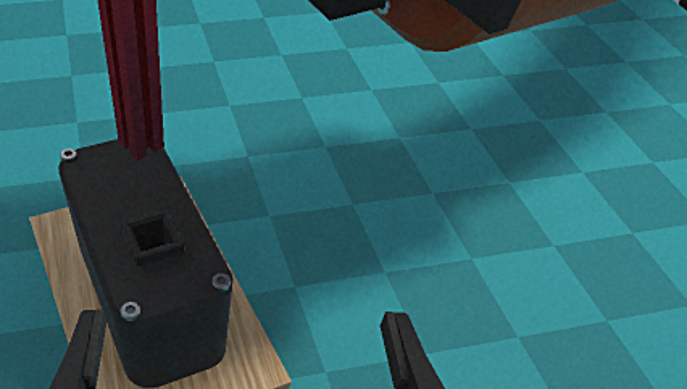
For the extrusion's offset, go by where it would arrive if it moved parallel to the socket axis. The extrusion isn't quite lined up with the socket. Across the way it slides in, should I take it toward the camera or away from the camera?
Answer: toward
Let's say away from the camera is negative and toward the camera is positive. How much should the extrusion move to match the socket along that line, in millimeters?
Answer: +14.1 mm
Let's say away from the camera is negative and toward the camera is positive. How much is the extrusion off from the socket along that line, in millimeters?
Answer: -14.1 mm
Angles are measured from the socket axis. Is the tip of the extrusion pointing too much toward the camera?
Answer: No
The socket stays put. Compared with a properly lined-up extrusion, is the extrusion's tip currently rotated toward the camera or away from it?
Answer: The tip is rotated 2° away from the camera.
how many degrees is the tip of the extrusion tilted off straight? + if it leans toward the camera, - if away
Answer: -2°
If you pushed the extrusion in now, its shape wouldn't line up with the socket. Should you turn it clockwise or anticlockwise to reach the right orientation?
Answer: Turn it clockwise.
